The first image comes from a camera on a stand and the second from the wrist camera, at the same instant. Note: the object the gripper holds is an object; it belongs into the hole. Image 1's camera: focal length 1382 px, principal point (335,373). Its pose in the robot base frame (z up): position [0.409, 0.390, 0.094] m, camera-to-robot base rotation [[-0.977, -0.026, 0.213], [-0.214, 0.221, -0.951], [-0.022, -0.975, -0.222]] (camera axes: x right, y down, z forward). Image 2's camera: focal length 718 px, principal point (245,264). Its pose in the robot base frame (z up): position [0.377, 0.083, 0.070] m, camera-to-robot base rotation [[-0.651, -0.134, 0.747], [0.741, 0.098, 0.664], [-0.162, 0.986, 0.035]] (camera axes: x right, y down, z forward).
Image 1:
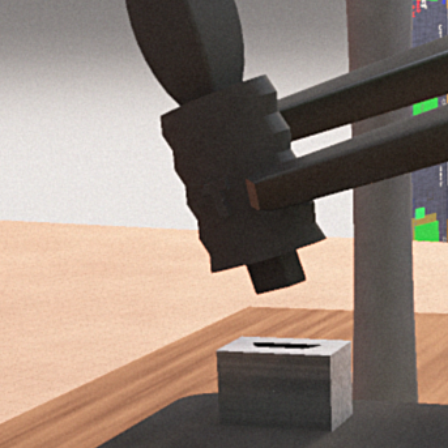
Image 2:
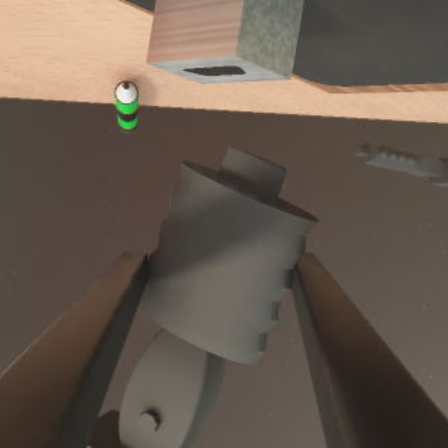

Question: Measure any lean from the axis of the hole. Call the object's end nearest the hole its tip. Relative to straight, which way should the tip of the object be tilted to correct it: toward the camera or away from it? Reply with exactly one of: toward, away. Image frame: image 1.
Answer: away
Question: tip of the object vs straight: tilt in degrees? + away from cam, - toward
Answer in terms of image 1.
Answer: -4°
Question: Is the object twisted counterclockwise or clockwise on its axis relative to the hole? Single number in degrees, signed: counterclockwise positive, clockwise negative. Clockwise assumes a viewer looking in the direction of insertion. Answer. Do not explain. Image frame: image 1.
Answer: -24
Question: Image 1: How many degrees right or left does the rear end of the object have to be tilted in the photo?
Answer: 17° right.
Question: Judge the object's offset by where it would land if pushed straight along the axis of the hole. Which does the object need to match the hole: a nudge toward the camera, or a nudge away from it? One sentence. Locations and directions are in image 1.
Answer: It needs a nudge away from the camera.
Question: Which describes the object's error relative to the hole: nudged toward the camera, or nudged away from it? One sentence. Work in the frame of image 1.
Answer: It's nudged toward the camera.
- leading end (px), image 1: (278,288)
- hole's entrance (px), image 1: (284,345)
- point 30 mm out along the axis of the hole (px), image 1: (279,178)
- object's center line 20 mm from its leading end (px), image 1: (239,176)
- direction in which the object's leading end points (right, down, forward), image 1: [0.32, 0.93, 0.16]
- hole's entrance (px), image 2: (216,71)
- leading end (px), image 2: (260,158)
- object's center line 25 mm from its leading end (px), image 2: (211,288)
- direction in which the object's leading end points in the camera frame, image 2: [0.35, -0.90, -0.27]
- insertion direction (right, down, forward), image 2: [0.16, -0.99, -0.03]
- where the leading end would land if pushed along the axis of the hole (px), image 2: (272,87)
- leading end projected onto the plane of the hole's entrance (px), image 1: (280,358)
